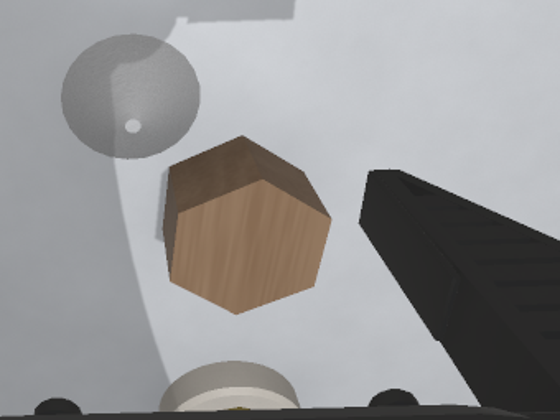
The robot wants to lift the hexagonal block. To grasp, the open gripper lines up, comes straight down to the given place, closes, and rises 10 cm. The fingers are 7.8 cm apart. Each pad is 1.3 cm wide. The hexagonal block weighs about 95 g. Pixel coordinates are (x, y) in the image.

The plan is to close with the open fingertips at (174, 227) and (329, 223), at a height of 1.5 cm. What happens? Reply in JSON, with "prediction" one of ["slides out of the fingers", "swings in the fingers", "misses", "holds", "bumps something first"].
{"prediction": "bumps something first"}
